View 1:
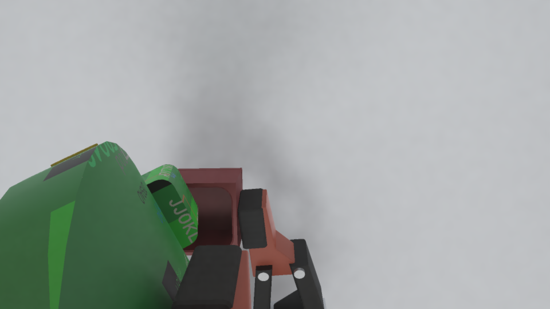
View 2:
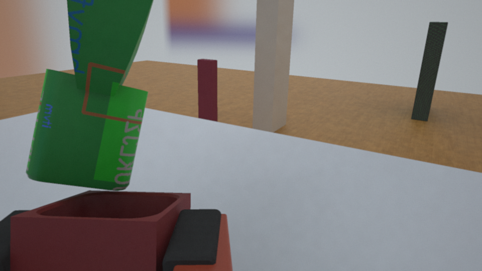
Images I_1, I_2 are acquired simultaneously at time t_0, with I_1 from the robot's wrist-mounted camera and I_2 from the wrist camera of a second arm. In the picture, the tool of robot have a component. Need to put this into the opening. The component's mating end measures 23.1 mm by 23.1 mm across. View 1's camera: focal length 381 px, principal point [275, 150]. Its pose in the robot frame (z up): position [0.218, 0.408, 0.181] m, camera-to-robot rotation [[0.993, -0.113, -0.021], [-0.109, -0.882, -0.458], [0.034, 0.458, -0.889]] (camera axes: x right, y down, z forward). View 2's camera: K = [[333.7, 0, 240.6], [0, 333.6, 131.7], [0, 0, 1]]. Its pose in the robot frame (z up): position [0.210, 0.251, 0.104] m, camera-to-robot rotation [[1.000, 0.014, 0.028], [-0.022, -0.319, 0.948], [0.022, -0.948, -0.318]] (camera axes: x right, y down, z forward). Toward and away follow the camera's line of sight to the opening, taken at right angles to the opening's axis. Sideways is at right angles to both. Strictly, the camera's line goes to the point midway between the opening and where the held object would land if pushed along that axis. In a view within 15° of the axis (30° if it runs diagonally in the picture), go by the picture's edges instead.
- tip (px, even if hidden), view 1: [159, 200]
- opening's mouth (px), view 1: [199, 219]
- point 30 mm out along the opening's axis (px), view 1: [179, 252]
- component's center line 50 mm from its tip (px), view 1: [138, 259]
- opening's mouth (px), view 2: [116, 202]
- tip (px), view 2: [82, 176]
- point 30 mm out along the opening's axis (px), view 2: [117, 74]
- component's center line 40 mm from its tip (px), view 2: [113, 27]
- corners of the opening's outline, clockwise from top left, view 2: [27, 214], [92, 191], [182, 194], [150, 218]
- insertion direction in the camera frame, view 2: [-0.01, 1.00, 0.00]
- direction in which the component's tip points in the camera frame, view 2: [-0.21, 0.98, 0.02]
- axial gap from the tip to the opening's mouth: 4.7 mm
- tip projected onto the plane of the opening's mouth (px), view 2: [82, 193]
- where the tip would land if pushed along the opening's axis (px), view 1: [162, 197]
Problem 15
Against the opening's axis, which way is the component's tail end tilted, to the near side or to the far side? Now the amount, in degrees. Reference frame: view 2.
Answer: near side, 5 degrees
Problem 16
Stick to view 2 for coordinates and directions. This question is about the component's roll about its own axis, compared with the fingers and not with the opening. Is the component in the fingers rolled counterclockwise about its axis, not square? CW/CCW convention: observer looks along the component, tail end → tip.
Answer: yes
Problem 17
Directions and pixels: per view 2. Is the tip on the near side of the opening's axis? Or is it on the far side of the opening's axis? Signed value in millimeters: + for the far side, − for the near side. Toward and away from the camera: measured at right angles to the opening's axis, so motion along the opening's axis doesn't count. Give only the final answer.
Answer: 14.2
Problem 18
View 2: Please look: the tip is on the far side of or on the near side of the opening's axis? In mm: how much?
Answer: far side, 14.2 mm
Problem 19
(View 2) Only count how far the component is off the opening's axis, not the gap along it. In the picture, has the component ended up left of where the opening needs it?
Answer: Yes
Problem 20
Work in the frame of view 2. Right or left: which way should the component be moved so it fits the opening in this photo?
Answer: right
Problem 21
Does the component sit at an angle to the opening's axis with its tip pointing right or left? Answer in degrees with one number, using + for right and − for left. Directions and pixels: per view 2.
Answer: -10
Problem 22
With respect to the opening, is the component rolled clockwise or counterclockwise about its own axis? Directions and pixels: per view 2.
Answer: counterclockwise
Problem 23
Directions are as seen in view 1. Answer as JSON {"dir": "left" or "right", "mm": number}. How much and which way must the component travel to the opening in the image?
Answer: {"dir": "right", "mm": 13.5}
